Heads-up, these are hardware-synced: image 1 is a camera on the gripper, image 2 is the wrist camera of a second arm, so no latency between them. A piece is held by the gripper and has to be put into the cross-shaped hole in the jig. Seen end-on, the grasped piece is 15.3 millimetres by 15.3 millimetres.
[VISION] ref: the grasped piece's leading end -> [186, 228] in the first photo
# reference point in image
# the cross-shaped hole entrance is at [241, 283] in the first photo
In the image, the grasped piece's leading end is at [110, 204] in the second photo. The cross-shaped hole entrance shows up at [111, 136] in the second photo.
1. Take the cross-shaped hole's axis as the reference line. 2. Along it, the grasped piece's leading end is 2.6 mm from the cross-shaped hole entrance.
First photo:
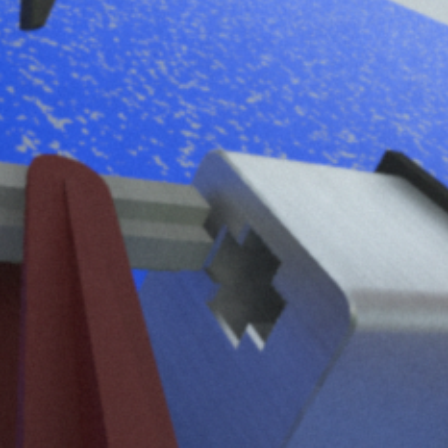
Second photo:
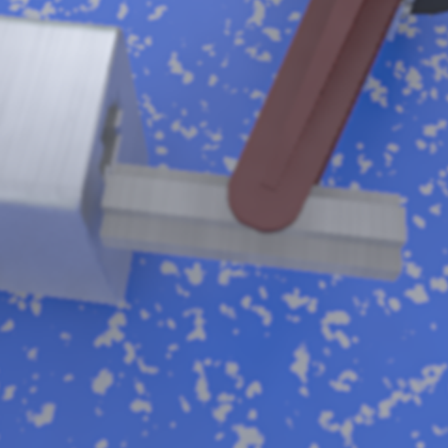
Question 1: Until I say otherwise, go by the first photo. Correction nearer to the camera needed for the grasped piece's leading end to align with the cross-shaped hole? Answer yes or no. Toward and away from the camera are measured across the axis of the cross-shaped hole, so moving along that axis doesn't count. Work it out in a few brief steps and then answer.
The first photo: tip at [186, 228], cross-shaped hole at [241, 283]
The second photo: tip at [110, 204], cross-shaped hole at [111, 136]
Let g be the gap along the axis, d the offset away from the first photo's camera, and s the offset downward in the first photo
s ≈ -8.8 mm
In the first photo it looks 9.7 mm out along the axis: 0.74 g + 0.67 d + 0.03 s = 9.7
In the second photo it looks 13.7 mm across the axis (down is positive): 0.97 d - 0.25 s = 13.7
Solving: g = 2.7 mm, d = 11.9 mm
So: Yes
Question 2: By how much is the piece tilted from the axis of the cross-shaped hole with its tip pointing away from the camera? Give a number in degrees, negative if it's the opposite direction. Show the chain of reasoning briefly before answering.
If it were straight, the piece would be seen about 51° from end-on
It's seen about 51° from end-on
Its rear end leans 51 - 51 = 0°
So: 0
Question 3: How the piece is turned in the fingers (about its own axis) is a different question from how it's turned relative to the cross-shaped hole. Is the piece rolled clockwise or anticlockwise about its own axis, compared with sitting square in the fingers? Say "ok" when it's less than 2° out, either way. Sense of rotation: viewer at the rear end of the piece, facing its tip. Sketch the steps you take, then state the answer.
Across its tip, its midline runs from [171, 259] to [202, 196]
Square in the fingers, that would run from [171, 259] to [202, 196]
So it's rolled about 0°
So: ok
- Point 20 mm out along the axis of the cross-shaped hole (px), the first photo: [149, 278]
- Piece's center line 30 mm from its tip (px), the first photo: [52, 216]
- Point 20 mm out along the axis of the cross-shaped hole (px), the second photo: [204, 146]
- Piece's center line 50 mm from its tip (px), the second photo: [357, 233]
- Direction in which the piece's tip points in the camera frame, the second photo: [-0.99, -0.10, 0.08]
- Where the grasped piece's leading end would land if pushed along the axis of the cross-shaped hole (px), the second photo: [97, 202]
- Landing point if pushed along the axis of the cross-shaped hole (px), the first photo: [196, 229]
